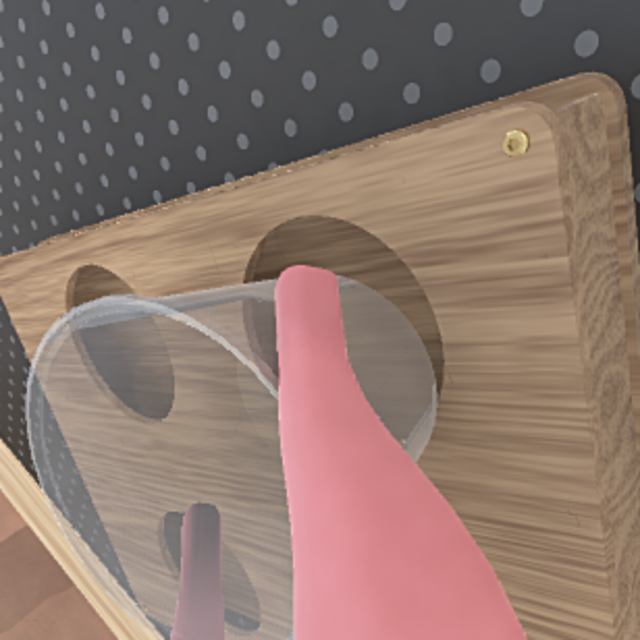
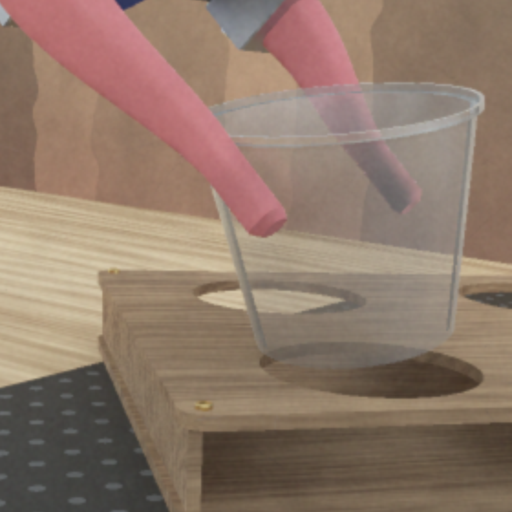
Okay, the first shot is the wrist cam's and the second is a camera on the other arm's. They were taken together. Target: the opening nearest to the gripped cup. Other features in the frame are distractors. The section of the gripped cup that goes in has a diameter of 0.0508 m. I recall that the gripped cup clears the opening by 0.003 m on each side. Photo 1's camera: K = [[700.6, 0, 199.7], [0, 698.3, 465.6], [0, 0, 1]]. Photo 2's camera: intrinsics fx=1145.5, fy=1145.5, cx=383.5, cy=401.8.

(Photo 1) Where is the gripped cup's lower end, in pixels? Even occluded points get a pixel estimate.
(326,387)
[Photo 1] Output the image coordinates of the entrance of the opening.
(331,341)
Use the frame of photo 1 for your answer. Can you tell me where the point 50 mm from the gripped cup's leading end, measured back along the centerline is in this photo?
(185,483)
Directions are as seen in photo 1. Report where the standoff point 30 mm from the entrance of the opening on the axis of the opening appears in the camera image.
(240,398)
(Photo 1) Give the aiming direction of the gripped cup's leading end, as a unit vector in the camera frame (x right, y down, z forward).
[0.62, -0.42, 0.66]
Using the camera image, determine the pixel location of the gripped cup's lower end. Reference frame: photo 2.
(355,330)
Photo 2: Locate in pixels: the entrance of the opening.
(371,367)
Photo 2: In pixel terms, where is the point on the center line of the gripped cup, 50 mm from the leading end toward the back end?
(338,134)
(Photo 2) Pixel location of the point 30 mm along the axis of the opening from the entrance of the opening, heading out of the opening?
(380,249)
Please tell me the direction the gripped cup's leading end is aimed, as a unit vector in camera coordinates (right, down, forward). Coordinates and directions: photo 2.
[0.07, 0.91, 0.40]
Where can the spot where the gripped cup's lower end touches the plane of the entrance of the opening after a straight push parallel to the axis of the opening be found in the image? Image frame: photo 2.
(353,360)
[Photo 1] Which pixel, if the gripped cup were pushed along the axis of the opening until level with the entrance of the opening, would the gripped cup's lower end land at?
(348,372)
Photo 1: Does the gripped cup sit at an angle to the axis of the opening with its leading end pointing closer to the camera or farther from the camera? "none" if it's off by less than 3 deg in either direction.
Farther
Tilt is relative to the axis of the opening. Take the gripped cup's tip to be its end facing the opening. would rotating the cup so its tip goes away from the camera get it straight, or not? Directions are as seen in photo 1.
no
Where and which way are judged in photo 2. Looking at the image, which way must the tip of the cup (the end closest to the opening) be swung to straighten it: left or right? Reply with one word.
left
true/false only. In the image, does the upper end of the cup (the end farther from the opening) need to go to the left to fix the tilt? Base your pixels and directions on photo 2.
false
